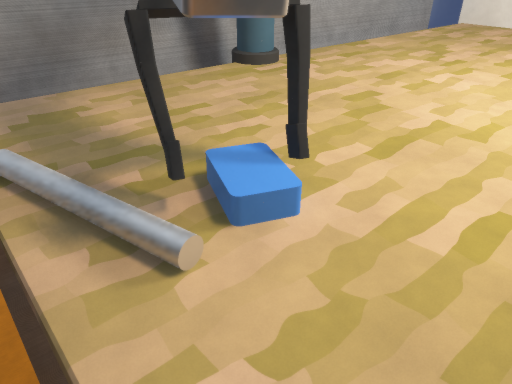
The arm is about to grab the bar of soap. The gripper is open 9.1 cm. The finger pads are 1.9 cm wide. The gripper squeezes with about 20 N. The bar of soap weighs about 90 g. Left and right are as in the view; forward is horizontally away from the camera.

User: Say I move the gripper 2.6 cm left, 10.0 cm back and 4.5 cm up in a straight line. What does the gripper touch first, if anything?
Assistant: Nothing
